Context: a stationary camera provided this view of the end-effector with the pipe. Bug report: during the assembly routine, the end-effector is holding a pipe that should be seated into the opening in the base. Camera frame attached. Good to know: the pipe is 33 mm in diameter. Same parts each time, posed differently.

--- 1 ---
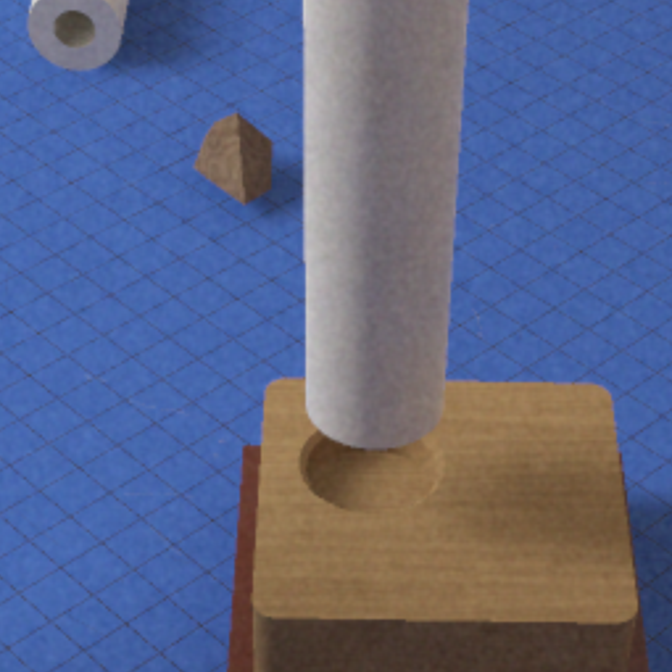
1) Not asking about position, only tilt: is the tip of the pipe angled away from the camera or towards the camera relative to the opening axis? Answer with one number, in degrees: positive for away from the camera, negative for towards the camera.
0
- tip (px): [374, 402]
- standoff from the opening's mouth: 27.5 mm

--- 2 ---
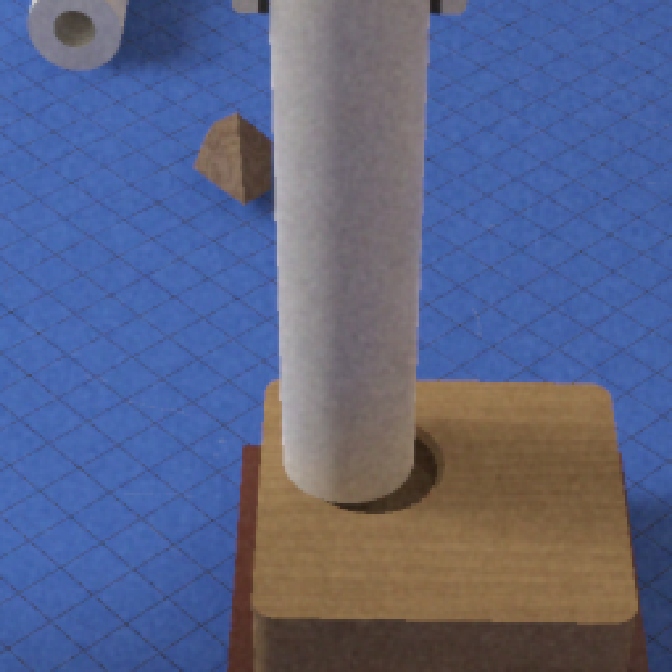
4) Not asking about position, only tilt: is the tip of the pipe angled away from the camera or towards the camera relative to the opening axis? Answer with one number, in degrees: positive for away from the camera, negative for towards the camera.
0
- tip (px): [348, 458]
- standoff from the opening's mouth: 0.3 mm

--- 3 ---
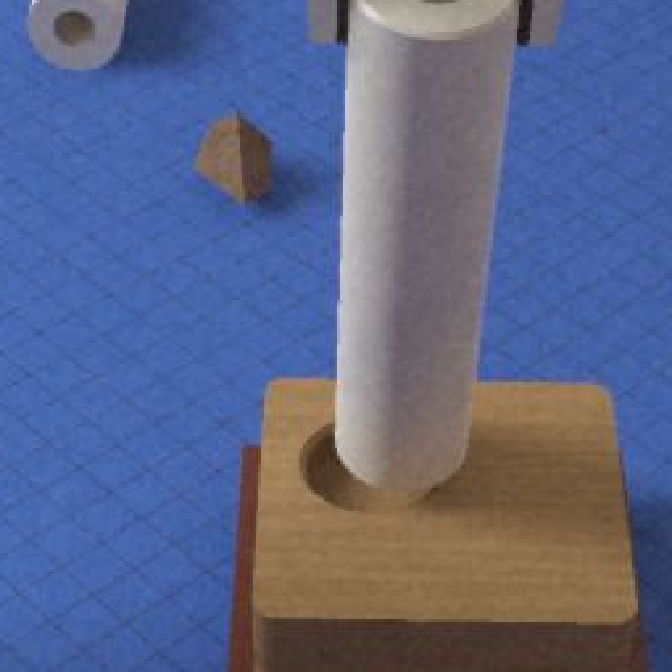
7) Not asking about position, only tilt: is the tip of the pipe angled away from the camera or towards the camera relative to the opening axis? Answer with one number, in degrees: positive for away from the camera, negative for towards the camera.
9
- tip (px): [401, 439]
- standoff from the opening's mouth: 8.8 mm

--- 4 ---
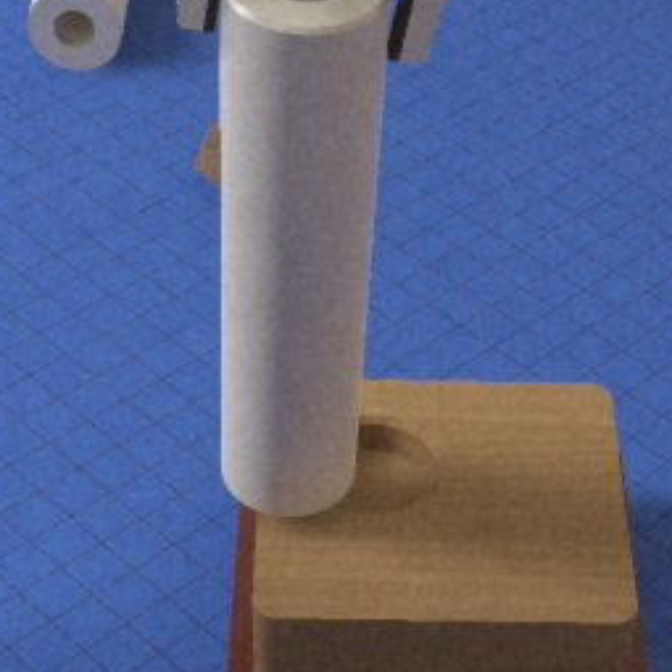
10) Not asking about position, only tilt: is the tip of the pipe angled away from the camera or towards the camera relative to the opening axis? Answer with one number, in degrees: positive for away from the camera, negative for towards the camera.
5
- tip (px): [288, 466]
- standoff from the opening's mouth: 5.8 mm

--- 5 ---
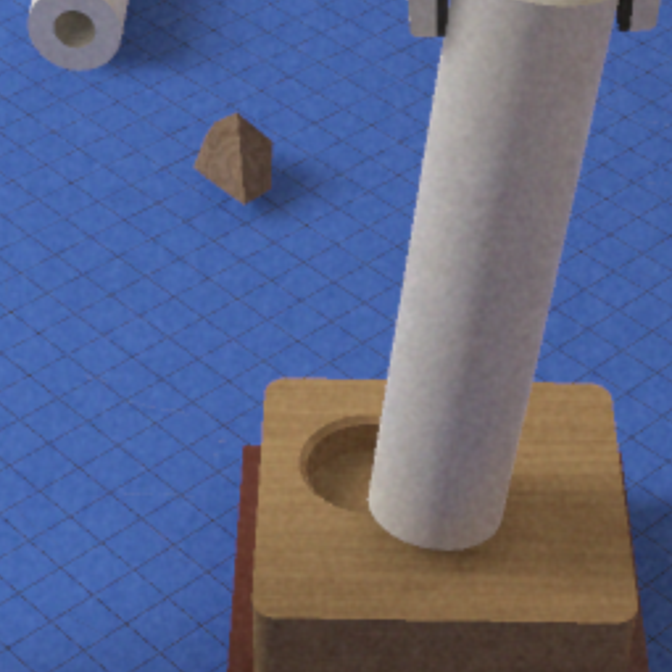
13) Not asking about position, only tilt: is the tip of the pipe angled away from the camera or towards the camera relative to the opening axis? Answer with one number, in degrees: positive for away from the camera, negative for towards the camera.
-5
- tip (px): [435, 505]
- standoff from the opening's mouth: 4.8 mm
